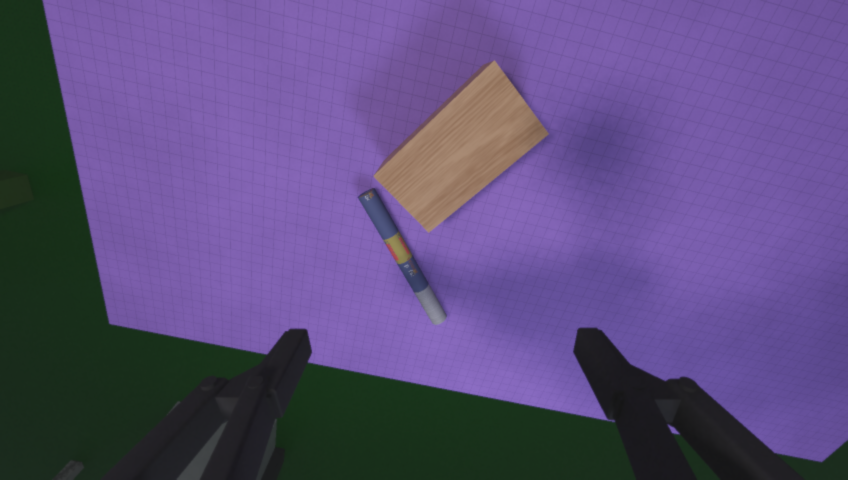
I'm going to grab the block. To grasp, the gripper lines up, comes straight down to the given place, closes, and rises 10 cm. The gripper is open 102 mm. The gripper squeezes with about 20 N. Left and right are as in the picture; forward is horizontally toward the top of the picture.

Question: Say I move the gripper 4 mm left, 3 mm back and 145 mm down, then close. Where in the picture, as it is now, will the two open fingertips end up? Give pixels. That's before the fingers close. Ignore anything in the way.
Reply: [367, 215] and [498, 213]

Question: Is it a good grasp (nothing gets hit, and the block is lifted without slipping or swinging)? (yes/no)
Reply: no

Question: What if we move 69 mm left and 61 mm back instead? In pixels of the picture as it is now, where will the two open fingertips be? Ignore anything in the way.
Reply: [183, 437] and [397, 440]

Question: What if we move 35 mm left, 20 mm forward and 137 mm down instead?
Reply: [321, 190] and [460, 187]
